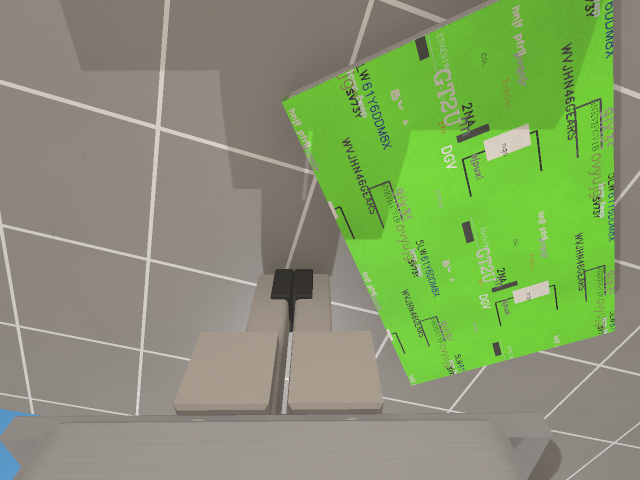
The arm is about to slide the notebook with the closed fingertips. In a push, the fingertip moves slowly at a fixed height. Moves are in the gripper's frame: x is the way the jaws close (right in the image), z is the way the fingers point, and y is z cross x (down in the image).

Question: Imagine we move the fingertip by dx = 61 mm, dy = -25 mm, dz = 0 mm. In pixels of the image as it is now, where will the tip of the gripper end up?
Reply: (456, 231)

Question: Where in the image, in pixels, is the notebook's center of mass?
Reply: (473, 229)

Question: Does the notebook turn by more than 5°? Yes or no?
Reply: No
